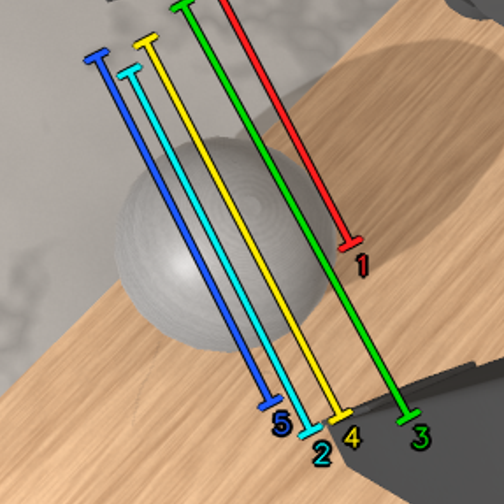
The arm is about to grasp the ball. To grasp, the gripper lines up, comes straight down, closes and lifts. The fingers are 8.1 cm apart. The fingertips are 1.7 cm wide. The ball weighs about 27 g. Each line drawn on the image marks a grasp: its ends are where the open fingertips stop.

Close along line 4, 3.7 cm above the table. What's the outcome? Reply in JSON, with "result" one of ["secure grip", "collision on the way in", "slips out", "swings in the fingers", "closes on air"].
{"result": "slips out"}
